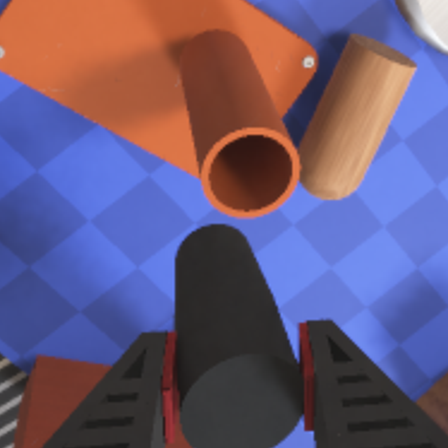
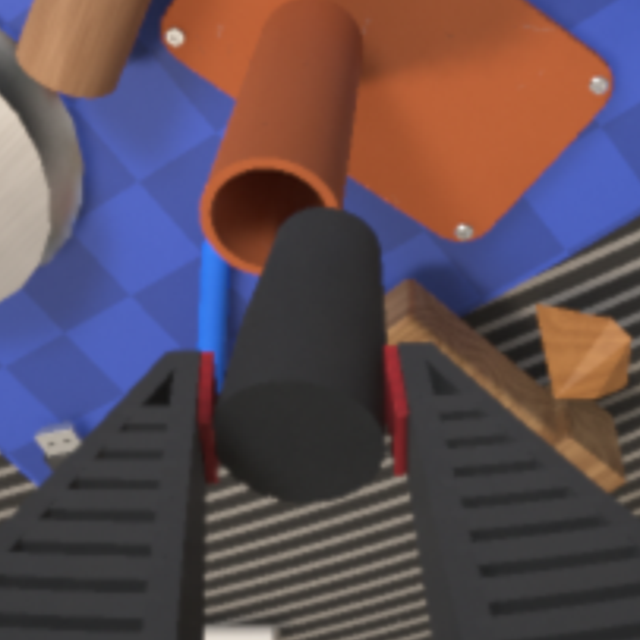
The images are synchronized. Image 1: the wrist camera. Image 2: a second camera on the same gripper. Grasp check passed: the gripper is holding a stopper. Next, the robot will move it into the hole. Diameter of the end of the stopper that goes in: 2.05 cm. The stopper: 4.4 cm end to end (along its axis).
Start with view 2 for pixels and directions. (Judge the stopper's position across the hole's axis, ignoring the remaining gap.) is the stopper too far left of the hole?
no

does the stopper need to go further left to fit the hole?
yes

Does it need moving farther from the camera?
Yes.

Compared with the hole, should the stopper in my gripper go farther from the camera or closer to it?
It should go farther from the camera.

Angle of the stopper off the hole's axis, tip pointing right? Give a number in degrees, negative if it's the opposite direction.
+1
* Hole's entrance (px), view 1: [251, 173]
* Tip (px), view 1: [213, 257]
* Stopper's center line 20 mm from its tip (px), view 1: [225, 315]
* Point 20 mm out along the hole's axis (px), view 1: [265, 216]
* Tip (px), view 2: [327, 252]
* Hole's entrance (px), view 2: [269, 219]
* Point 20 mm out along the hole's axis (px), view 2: [254, 283]
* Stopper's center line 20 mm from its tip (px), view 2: [315, 329]
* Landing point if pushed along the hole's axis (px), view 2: [337, 184]
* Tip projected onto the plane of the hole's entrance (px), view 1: [203, 206]
